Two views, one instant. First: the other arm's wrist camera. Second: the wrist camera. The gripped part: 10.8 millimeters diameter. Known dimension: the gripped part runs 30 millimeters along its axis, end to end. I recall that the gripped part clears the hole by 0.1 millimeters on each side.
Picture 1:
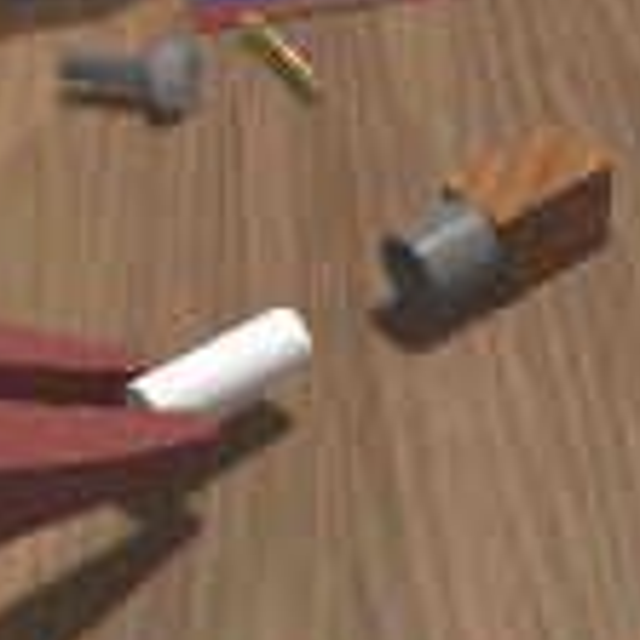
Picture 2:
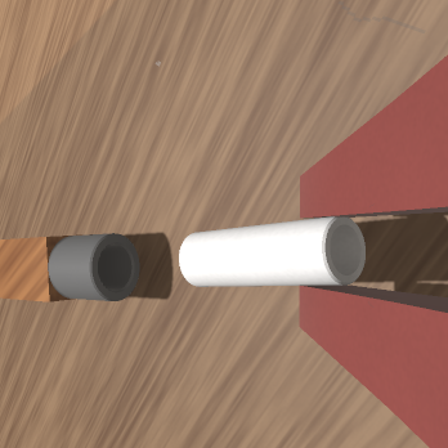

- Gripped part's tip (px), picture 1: (292, 335)
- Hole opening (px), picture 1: (407, 275)
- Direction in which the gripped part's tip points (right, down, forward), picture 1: [0.68, -0.43, 0.60]
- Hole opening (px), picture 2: (116, 267)
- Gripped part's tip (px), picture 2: (199, 259)
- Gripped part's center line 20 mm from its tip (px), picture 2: (288, 253)
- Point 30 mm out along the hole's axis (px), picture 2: (223, 267)
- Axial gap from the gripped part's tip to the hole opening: 26.8 mm
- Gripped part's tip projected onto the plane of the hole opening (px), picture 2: (106, 260)
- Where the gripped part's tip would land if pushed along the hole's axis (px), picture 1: (413, 266)
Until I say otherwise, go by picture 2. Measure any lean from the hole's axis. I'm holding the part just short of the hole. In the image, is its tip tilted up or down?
Down
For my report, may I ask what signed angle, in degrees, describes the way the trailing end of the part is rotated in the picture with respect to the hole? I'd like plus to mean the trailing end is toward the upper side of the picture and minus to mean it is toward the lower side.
+2°
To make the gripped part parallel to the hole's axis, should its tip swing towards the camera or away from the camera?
Towards
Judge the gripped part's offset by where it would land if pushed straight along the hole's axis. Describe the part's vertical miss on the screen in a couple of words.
Too far up
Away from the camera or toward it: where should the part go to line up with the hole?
Away from it
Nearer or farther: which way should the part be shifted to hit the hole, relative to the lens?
Farther
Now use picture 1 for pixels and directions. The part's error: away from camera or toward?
Toward the camera.
